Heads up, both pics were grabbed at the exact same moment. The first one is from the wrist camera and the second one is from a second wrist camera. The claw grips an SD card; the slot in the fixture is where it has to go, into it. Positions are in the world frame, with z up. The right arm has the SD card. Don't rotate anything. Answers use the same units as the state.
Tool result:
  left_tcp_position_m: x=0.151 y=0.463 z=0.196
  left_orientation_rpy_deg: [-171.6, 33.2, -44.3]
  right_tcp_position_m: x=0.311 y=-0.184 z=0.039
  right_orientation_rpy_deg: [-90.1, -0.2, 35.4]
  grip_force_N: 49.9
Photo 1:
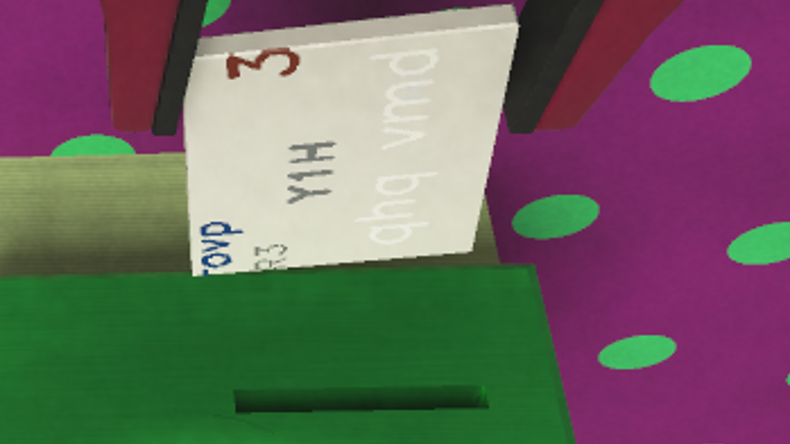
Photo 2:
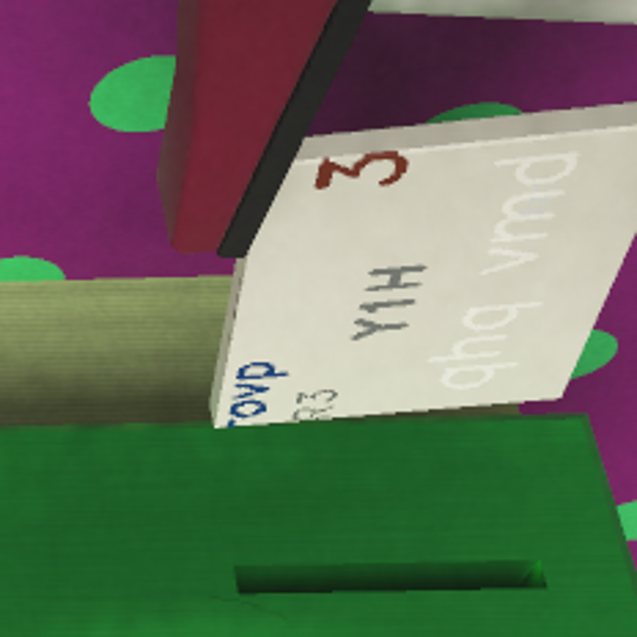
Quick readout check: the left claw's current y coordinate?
0.463
